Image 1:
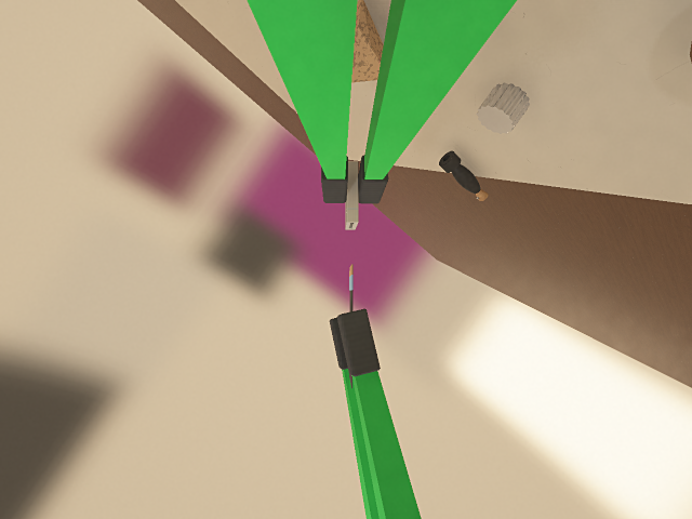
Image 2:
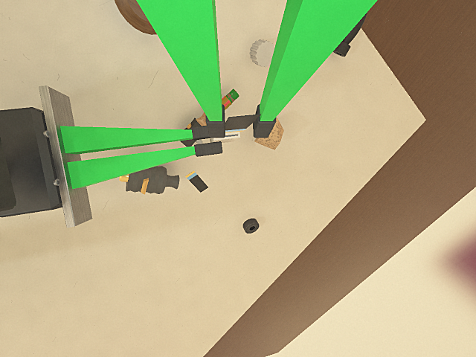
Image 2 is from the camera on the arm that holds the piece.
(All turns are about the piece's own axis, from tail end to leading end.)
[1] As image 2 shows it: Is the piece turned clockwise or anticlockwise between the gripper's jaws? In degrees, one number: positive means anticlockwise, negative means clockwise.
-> 7

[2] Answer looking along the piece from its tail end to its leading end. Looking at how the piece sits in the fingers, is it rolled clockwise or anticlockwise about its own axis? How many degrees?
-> Anticlockwise, 7 deg

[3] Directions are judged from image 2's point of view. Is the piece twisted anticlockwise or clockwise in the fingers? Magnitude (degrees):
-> Anticlockwise, 7 deg
